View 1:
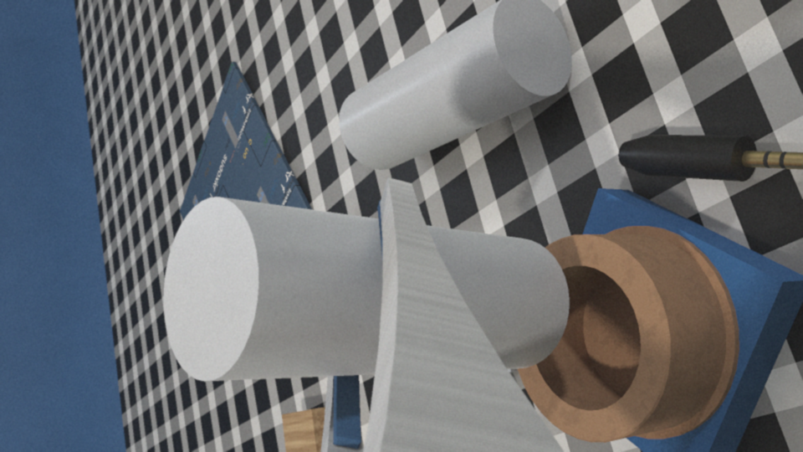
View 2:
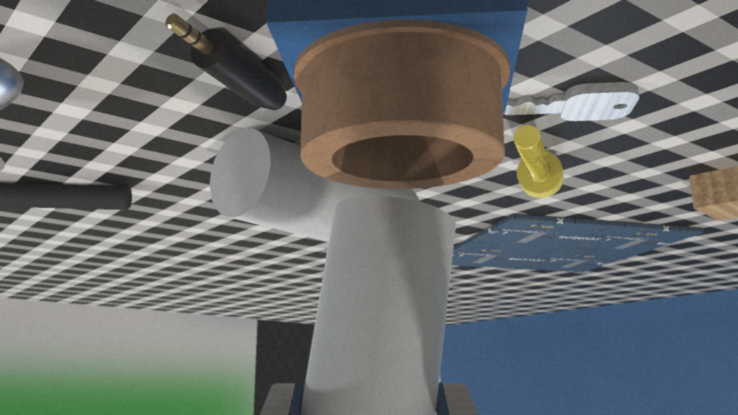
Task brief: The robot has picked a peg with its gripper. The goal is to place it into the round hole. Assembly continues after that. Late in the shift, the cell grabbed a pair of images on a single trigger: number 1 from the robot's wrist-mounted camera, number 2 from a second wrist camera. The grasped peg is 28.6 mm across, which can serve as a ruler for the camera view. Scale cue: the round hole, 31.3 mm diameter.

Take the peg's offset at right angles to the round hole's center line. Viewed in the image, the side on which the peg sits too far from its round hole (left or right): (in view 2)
Left

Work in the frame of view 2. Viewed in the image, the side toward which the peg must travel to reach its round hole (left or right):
Right

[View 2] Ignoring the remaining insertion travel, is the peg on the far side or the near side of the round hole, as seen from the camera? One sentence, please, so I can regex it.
It is on the far side.

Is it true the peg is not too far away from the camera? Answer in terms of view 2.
No

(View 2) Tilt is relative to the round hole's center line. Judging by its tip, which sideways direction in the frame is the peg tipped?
Right

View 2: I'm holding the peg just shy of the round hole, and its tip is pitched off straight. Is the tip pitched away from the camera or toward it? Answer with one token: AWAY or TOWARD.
AWAY

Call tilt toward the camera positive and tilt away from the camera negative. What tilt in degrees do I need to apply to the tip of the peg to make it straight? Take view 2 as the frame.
+4°

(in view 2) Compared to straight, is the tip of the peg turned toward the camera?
No
